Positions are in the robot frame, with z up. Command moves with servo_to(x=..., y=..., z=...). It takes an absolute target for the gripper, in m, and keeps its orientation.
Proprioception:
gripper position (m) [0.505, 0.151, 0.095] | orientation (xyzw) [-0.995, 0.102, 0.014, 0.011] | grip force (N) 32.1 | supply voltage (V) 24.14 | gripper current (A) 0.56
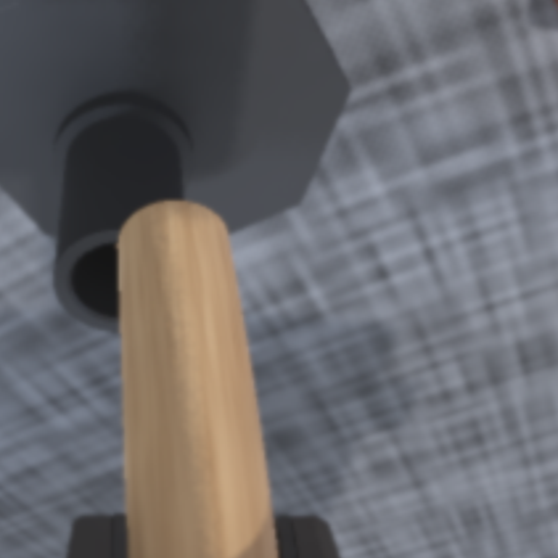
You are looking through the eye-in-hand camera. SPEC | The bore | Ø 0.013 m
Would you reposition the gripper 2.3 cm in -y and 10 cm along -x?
servo_to(x=0.405, y=0.128, z=0.095)
